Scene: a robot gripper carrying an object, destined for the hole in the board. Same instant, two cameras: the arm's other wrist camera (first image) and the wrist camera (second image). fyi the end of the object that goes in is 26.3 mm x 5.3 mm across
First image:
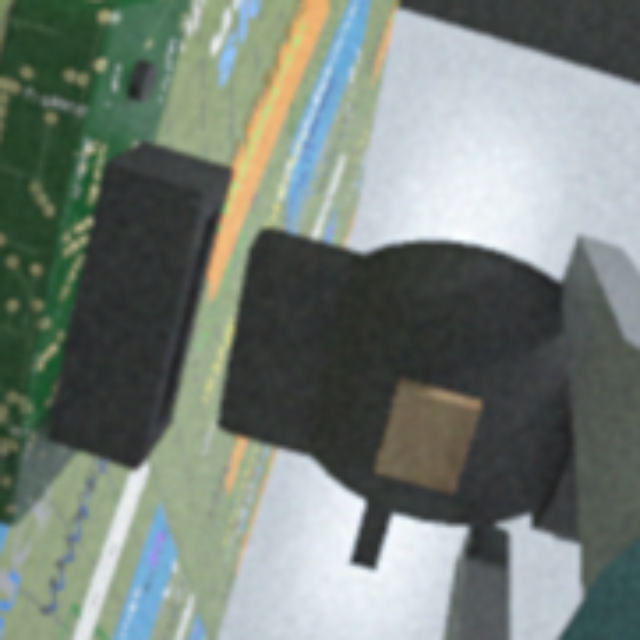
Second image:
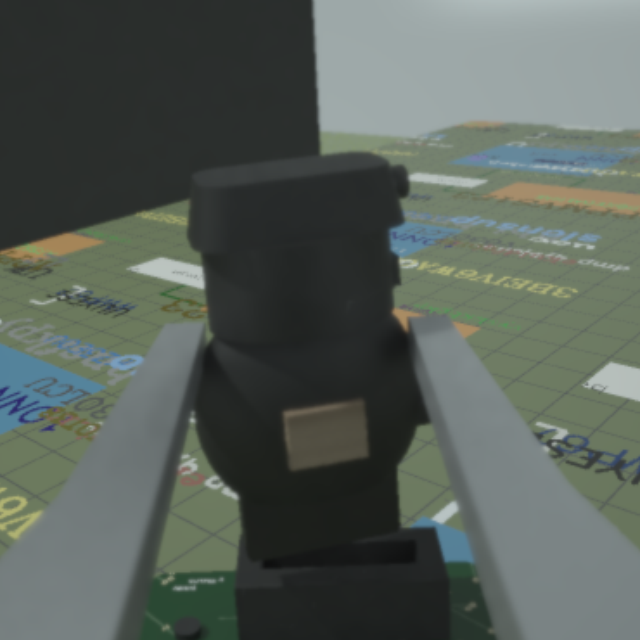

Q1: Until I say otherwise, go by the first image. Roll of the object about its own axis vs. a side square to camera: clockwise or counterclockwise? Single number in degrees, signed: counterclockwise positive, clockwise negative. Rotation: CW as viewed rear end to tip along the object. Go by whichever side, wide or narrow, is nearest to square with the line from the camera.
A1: 34
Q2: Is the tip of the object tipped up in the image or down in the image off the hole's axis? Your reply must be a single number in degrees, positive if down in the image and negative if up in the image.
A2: 2
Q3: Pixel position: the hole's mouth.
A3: (186,319)
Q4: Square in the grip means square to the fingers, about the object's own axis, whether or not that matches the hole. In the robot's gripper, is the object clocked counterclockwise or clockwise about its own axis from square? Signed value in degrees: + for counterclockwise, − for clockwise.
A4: 13
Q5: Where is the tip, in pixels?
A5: (236,330)
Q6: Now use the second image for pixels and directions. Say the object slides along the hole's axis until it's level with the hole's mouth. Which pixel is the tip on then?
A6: (324,575)
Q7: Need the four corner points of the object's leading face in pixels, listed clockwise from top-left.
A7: (246,545), (387,516), (397,532), (252,562)
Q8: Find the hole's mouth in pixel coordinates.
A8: (339,554)
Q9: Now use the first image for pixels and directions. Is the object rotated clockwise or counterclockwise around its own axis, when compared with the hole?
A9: Counterclockwise
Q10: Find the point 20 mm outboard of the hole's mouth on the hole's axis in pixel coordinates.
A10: (341,368)
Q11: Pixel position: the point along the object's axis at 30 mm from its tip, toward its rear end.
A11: (482,399)
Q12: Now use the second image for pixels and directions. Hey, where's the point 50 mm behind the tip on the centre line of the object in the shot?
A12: (297,255)
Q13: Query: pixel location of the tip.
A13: (322,538)
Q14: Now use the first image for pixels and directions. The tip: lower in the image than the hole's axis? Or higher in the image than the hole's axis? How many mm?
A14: Higher, 1 mm
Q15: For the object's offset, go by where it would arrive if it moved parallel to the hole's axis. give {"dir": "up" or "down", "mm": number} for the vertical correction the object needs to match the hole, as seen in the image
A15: {"dir": "down", "mm": 1}
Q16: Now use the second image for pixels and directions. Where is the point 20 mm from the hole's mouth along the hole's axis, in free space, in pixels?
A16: (334,452)
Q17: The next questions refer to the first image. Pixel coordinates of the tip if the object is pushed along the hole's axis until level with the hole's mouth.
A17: (179,311)
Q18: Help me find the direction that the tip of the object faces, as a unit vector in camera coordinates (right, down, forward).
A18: [-0.96, -0.27, -0.06]
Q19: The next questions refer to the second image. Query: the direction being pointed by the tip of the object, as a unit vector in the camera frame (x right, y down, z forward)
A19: [0.09, 0.96, 0.25]
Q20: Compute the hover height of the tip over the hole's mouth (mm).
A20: 7 mm
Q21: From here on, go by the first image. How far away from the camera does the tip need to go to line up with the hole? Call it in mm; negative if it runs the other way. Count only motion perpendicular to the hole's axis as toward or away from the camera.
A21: 6
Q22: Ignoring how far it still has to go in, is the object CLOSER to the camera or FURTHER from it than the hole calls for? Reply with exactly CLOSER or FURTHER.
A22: CLOSER
